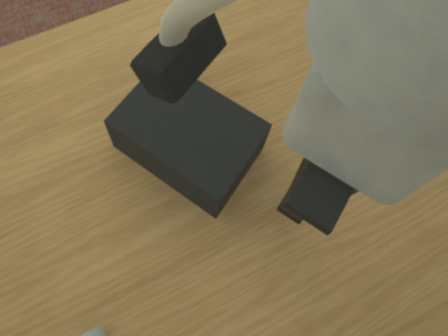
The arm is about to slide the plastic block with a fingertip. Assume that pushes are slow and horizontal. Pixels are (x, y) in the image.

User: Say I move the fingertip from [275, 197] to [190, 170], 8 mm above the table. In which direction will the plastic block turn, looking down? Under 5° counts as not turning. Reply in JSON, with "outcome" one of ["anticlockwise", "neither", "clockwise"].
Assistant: {"outcome": "clockwise"}
